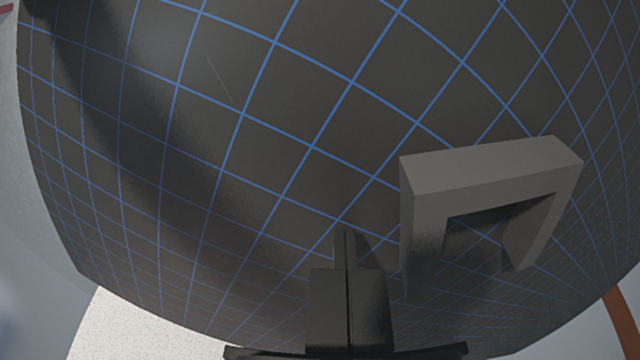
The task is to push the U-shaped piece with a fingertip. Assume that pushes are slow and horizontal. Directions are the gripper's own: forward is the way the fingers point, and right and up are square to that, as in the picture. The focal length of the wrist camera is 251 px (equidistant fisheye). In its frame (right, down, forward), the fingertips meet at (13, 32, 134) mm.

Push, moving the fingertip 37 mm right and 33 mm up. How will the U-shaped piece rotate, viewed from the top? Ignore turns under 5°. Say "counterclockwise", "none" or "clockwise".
clockwise

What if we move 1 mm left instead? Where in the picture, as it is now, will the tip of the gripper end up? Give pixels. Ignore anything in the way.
(341, 238)
